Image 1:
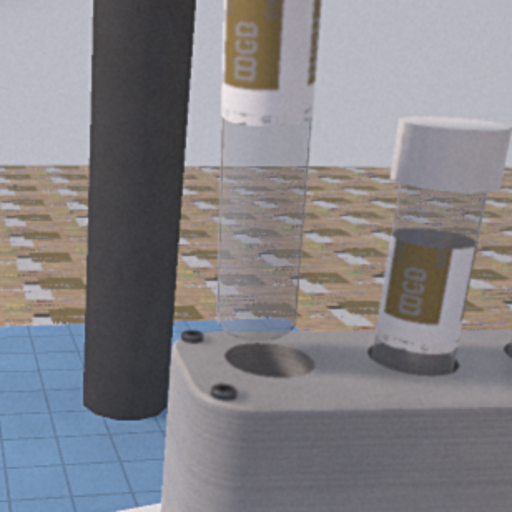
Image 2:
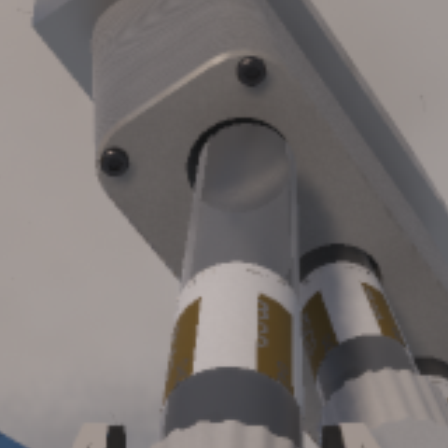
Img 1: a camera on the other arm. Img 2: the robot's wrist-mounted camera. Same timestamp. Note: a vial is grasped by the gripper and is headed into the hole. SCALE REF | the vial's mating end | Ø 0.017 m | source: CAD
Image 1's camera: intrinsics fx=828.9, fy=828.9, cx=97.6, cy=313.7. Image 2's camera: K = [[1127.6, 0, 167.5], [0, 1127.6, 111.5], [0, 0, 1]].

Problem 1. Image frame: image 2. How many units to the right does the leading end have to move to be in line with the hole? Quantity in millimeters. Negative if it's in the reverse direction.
-1.3

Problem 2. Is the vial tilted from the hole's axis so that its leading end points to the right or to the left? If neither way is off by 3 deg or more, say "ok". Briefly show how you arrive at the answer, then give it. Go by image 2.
Leading end at (247, 165)
50 mm back along its center line: (237, 333)
If it were straight, that would be at (298, 333)
The difference has a component of 58.4 px to the left
At about 7.47 px/mm, that's 58.4 / 7.47 = 7.8 mm
Its back end leans asin(7.8 / 50) = 9° that way, so its leading end points to the right
Answer: Right

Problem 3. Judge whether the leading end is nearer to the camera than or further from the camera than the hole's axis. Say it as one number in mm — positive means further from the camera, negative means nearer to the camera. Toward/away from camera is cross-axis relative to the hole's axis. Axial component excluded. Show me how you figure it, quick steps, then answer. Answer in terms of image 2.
Image 2: leading end at (247, 165), hole at (239, 166)
Image 1: leading end at (255, 323), hole at (269, 359)
Let g be the gap along the axis, d the offset away from image 2's camera, and s the offset to the right in image 2
s ≈ 1.3 mm
In image 2 it looks 0.3 mm out along the axis: 0.47 g + 0.88 d - 0.01 s = 0.3
In image 1 it looks 7.5 mm out along the axis: 0.93 g + 0.38 s = 7.5
Solving: g = 7.5 mm, d = -3.7 mm
Answer: -3.7

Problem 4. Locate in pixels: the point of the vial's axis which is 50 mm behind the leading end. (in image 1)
(267, 91)

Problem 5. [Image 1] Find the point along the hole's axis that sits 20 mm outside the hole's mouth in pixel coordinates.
(279, 271)

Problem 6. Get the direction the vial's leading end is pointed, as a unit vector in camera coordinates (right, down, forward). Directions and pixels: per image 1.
[0.04, 0.88, 0.47]

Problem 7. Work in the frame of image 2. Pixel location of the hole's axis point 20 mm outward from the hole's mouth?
(255, 220)

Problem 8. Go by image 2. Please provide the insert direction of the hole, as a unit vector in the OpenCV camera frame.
[-0.07, -0.41, 0.91]

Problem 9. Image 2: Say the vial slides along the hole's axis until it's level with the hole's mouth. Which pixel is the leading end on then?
(241, 146)

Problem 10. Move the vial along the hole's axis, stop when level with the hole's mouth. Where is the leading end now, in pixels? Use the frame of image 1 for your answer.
(252, 355)
